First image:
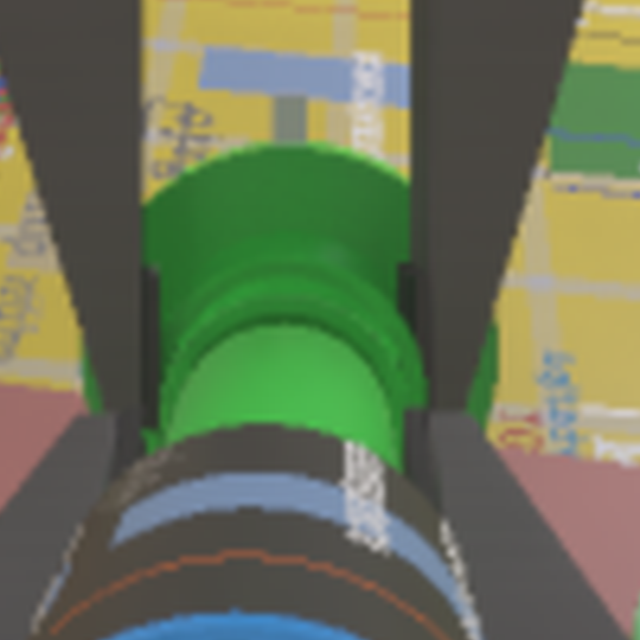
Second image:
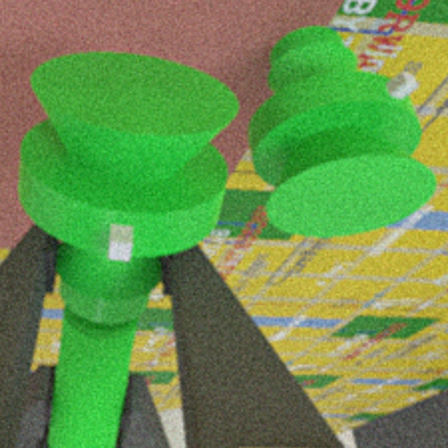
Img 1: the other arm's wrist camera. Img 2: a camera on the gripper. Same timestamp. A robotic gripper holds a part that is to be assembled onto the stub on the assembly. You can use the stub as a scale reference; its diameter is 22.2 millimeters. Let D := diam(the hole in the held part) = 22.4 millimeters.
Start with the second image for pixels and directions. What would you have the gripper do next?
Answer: It's lined up and straight, so slide it straight on.
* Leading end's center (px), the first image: [284, 416]
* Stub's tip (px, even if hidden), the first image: [282, 429]
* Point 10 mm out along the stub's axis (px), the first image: [284, 407]
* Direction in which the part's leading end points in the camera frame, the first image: [0.00, 0.07, -1.00]
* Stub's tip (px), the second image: [102, 306]
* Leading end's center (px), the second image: [104, 290]
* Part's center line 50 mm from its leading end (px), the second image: [127, 136]
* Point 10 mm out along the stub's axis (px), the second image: [106, 280]
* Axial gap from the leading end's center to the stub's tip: 0.0060 m
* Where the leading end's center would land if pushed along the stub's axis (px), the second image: [102, 306]
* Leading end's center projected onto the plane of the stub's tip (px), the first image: [282, 429]
